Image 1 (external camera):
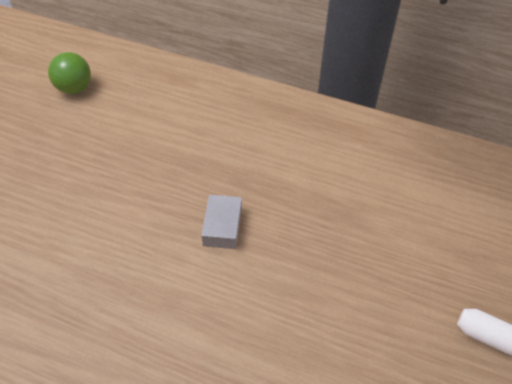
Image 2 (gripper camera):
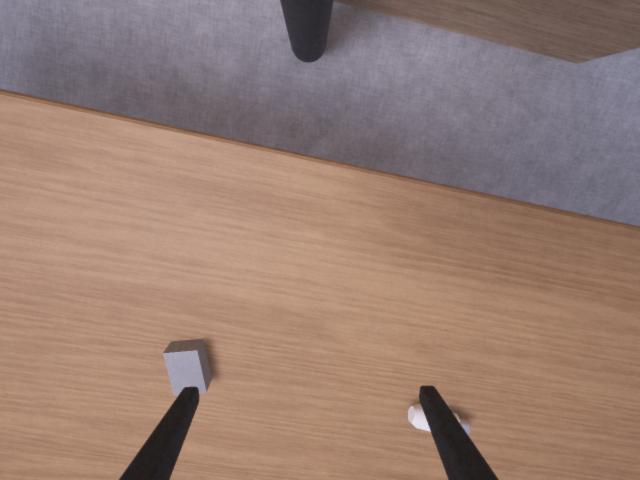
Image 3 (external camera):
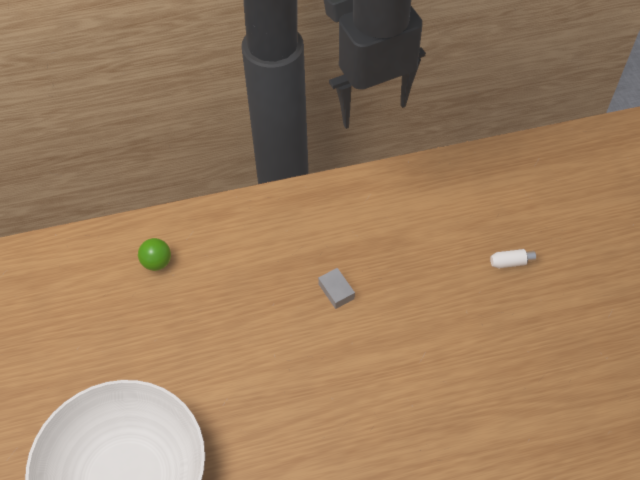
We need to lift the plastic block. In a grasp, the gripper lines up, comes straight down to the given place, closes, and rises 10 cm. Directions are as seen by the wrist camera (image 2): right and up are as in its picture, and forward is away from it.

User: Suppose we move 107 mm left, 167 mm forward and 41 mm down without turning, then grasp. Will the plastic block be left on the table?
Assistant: No

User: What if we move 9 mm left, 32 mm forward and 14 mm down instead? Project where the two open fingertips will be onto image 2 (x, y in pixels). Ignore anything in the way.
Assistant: (204, 393) and (374, 392)

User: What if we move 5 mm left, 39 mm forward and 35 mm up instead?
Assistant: (219, 269) and (380, 270)
